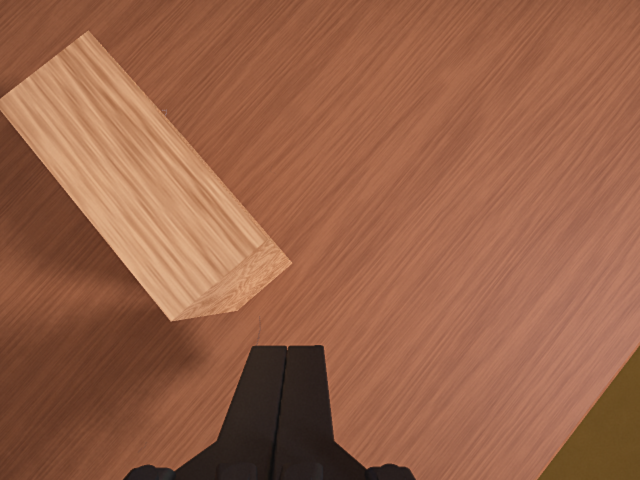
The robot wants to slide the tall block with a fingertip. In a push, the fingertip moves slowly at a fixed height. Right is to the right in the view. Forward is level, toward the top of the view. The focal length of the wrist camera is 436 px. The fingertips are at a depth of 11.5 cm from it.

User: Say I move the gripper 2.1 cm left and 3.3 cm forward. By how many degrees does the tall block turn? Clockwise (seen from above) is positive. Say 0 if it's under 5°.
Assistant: 0

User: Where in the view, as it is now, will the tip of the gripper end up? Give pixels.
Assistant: (213, 256)

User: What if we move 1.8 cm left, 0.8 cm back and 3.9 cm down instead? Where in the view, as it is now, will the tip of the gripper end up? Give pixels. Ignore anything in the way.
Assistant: (245, 386)

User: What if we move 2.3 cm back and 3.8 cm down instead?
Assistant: (298, 431)

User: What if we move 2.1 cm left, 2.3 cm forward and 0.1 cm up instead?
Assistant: (211, 295)

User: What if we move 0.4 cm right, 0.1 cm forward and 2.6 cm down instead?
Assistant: (310, 363)
